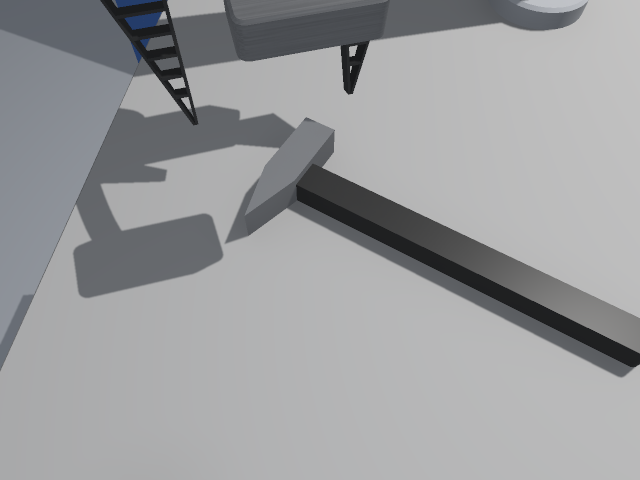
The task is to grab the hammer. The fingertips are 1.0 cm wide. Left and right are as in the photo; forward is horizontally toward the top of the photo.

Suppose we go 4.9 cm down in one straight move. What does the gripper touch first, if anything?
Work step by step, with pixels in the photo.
Path of the gripper's tip: (273, 106) to (278, 154)
Height above the table: 4.5 cm to -0.4 cm
After 4.3 cm, a finger hits the table at (208, 159).
Answer: The table
